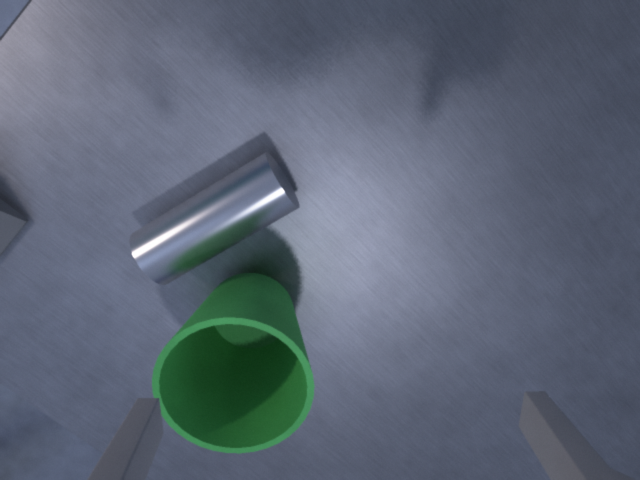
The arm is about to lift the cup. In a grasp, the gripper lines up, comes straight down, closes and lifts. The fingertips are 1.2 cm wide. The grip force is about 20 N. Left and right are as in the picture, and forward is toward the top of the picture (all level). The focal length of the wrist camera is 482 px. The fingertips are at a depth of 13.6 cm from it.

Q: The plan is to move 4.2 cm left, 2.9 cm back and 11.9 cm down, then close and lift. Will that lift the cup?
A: No

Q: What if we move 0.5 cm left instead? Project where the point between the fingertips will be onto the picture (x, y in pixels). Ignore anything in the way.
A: (324, 413)

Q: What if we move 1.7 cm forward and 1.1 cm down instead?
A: (341, 339)

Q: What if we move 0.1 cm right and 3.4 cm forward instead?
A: (348, 303)

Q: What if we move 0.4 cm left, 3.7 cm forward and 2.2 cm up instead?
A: (335, 340)

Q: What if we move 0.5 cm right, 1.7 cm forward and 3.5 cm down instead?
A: (350, 302)

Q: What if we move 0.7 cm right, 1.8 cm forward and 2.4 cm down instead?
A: (359, 315)

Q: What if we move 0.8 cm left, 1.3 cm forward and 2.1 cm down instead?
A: (312, 334)

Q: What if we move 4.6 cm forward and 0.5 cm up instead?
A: (348, 269)
